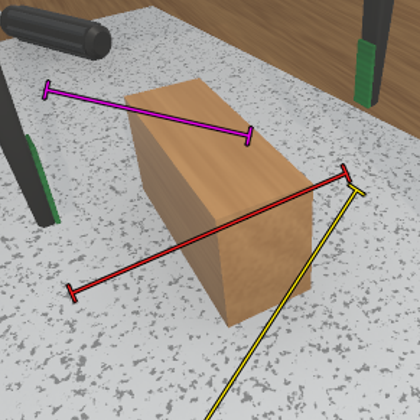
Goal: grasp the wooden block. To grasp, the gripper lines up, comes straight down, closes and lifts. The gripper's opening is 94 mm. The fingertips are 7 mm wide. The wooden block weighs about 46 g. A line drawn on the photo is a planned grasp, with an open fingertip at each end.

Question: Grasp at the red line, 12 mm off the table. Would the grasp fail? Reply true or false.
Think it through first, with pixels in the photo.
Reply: Open fingertips: (71, 293) and (346, 173)
Way in: clear.
The fingers overlap it by 27 mm from their tips.
Width at the pads: 26 mm
Once gripped, the pads press on it head-on.
Weight: about 46 g
Center of mass: (212, 187), 11 mm horizontally from the middle of where it's gripped
The pads can hold that.
Answer: false
